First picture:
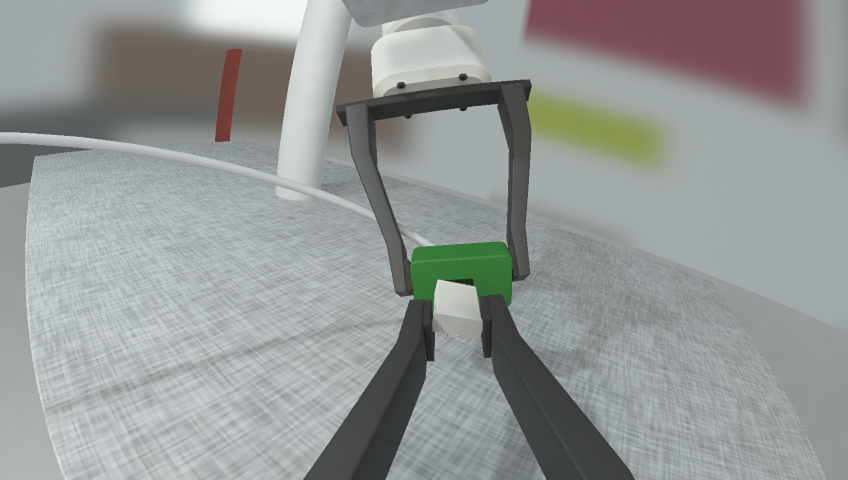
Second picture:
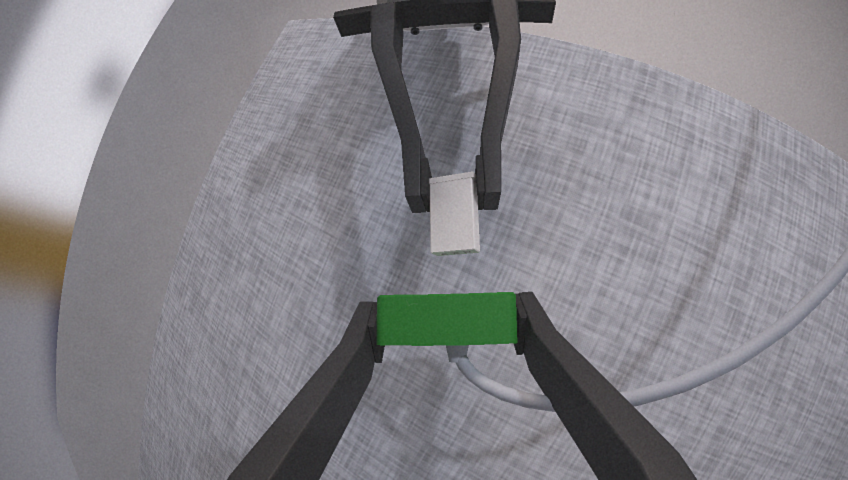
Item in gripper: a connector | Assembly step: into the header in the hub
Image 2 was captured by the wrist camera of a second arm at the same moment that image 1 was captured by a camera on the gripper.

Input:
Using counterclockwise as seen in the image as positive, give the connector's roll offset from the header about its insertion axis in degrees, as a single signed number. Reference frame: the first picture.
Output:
-16

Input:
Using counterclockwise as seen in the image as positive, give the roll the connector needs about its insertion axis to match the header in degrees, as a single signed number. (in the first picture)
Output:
16

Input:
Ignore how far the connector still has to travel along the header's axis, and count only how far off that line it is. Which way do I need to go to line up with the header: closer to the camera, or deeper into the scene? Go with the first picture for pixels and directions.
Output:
Deeper into the scene.

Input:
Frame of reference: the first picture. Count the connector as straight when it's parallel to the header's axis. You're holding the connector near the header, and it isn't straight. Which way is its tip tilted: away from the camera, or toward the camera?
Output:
away

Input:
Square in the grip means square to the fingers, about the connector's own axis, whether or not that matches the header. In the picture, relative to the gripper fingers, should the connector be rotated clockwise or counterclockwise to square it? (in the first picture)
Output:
It should be rotated counterclockwise.

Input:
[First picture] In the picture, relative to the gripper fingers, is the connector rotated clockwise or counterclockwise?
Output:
It's rotated clockwise.

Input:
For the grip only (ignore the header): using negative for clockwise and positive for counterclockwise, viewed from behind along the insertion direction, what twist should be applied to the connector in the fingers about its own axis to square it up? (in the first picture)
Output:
16°
